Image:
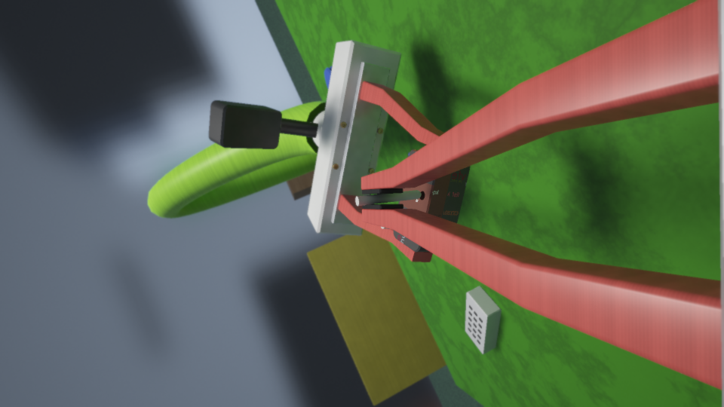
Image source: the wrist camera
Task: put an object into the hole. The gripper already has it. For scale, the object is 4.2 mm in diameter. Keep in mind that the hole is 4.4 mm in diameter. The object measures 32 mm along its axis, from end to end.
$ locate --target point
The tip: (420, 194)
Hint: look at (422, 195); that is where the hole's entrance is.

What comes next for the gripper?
Swing the object's rear end 10° toward the top of the picture and 6° nearer to the camera, pivoting on its tip. Shift the object 0.6 mm toward the bottom of the picture and 4.3 mm further from the camera. Then guide it straight in.
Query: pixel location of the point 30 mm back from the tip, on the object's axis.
(360, 200)
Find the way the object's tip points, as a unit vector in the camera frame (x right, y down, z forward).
[0.93, -0.11, 0.34]
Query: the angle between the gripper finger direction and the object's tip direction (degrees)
97°
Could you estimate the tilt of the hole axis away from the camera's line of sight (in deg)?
54°
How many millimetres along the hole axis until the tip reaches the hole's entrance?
4.2 mm
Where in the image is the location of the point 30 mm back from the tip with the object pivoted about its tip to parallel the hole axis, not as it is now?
(363, 189)
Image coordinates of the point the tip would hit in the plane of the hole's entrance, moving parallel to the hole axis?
(427, 194)
